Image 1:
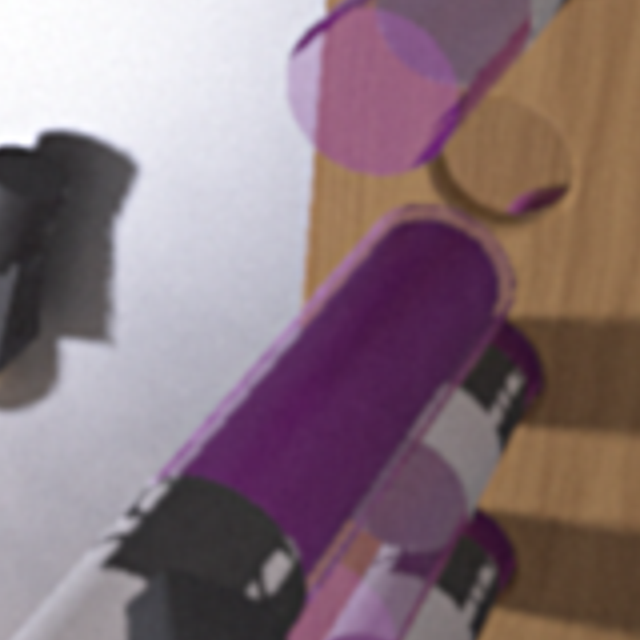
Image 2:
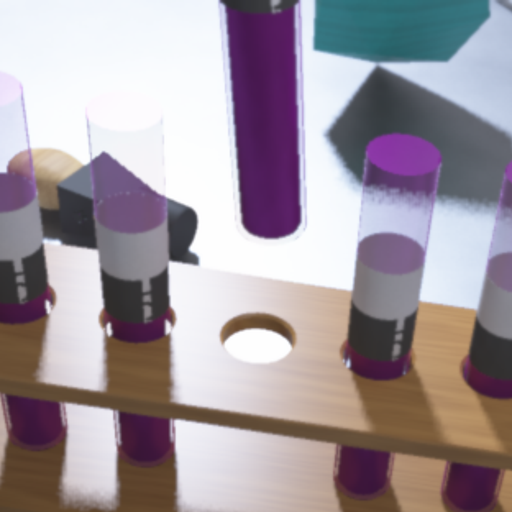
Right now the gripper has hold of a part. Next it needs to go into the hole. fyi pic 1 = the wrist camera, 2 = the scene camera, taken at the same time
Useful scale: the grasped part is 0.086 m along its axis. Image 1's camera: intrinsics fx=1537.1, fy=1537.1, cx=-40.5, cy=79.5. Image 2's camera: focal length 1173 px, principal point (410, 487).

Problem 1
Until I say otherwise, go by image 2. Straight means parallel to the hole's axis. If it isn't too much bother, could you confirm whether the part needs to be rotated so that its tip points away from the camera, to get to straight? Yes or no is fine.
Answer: Yes
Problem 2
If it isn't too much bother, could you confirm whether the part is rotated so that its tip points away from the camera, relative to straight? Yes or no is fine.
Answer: No
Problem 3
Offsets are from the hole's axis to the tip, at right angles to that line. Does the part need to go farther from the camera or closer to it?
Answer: Farther from the camera, by 2.8 mm.
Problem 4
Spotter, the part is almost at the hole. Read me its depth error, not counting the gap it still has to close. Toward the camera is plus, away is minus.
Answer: +2.8 mm
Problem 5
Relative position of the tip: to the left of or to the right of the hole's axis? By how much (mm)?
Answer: Right, 1.9 mm
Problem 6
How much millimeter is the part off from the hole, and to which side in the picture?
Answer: 1.9 mm to the right
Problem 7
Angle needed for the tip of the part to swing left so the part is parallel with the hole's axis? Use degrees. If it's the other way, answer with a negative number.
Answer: +5
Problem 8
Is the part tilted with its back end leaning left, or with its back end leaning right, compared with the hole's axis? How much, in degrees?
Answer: Left, 5 deg
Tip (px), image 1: (443, 265)
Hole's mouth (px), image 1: (500, 165)
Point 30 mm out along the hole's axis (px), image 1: (409, 286)
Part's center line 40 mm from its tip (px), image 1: (236, 532)
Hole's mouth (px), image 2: (258, 336)
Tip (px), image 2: (271, 228)
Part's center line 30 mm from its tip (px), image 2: (263, 73)
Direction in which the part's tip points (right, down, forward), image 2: [-0.03, 0.73, 0.69]
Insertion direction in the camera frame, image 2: [-0.12, 0.67, 0.73]
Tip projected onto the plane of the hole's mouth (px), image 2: (267, 346)
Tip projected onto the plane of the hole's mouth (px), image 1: (526, 150)
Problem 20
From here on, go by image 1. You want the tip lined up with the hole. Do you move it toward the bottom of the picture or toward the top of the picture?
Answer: Down
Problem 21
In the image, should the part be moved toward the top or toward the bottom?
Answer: Bottom
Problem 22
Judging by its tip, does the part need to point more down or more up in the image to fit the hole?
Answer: down
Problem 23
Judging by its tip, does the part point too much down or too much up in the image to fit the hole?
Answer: up
